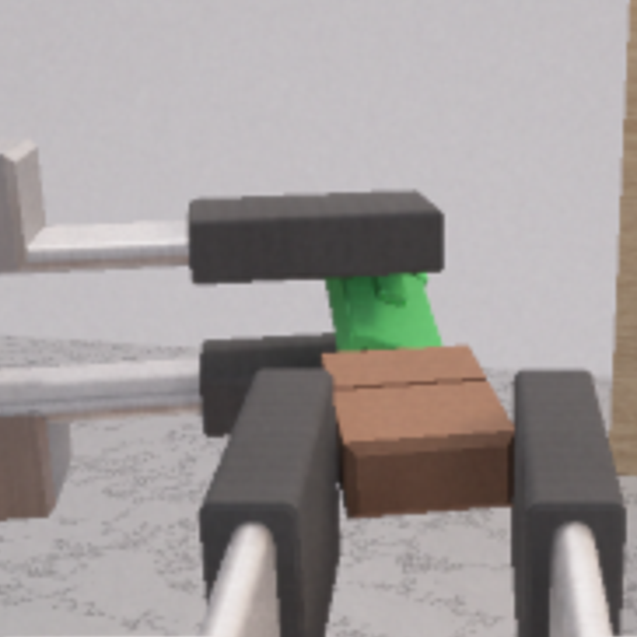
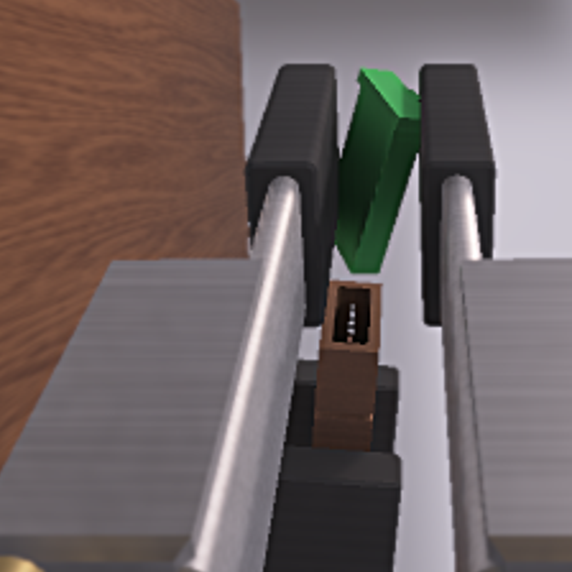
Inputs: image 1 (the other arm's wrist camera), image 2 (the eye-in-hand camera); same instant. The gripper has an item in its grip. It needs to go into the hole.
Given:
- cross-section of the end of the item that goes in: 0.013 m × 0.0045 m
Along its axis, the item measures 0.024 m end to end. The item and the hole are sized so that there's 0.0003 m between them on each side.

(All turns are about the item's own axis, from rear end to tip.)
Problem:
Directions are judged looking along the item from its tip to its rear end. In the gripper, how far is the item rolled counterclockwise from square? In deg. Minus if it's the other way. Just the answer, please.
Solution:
-22.7
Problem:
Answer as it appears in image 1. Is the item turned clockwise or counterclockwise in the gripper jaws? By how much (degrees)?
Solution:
clockwise, 22.7 degrees
